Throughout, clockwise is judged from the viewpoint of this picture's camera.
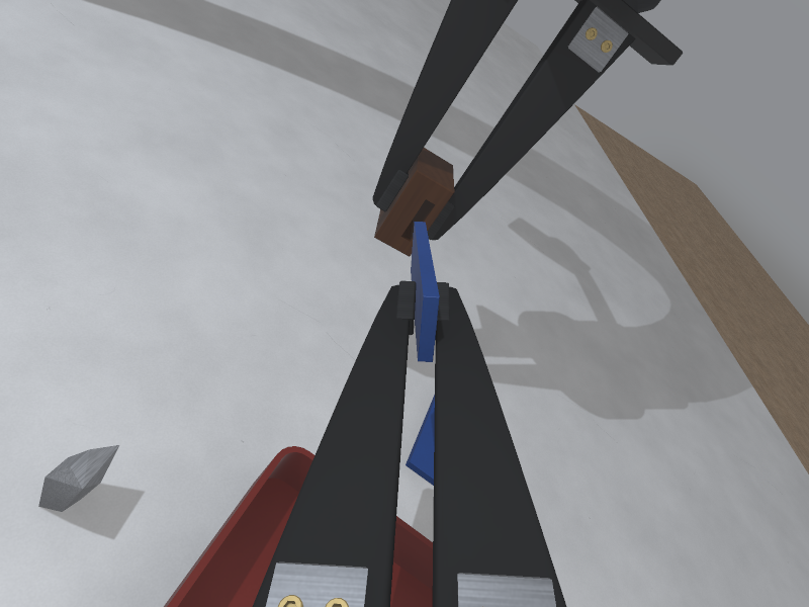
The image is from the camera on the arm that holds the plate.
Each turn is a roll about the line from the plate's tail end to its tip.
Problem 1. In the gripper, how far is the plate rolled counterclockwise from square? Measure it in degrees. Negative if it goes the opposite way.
-2.5
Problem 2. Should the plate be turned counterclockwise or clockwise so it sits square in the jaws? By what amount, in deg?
counterclockwise, 2.5 degrees
